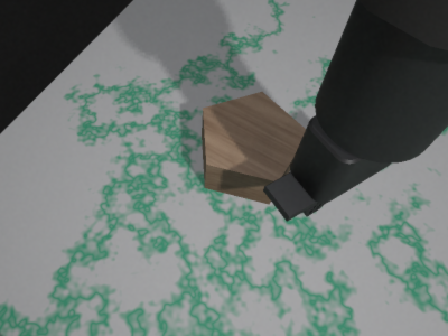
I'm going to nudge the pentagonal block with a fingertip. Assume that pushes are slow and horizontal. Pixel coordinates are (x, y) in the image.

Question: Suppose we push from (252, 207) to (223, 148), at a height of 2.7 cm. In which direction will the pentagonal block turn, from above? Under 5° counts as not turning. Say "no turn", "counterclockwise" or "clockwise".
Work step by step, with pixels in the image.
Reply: In the image, it goes mostly up.
The center of mass is at (248, 147). Projected to the push's height, it's at (250, 140).
The push's line passes left of the center of mass.
Pushing up, left of the center of mass, turns it clockwise.
Answer: clockwise
